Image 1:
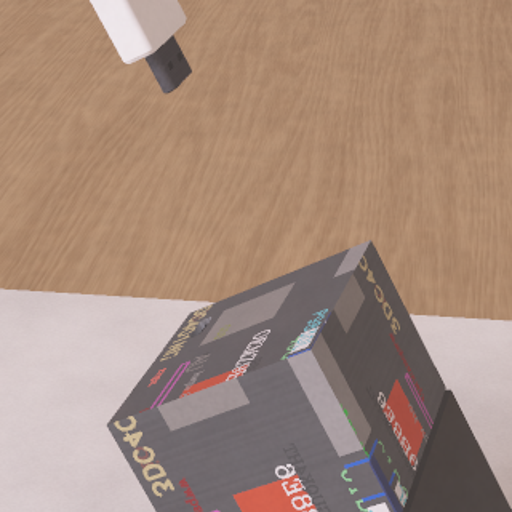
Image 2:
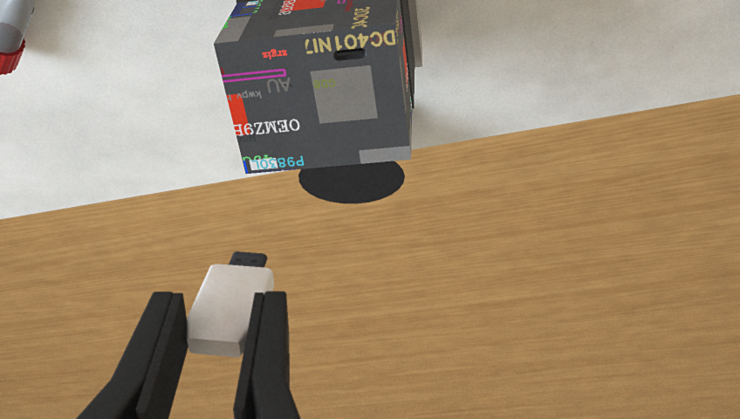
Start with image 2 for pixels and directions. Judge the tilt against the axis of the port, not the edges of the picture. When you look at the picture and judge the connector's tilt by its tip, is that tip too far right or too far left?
The tip is too far right.

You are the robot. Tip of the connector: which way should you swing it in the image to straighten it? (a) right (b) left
b

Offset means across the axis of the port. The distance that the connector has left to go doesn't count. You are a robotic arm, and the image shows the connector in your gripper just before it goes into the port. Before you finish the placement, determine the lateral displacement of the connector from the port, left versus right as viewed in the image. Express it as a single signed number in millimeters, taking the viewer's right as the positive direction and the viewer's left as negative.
-11 mm

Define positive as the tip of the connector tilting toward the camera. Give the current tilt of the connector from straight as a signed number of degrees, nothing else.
3

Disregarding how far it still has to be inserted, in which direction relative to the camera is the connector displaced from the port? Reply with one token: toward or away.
away

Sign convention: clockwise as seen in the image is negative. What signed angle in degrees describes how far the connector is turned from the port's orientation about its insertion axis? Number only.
-7

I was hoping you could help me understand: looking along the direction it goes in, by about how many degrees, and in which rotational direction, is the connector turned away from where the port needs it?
7° clockwise
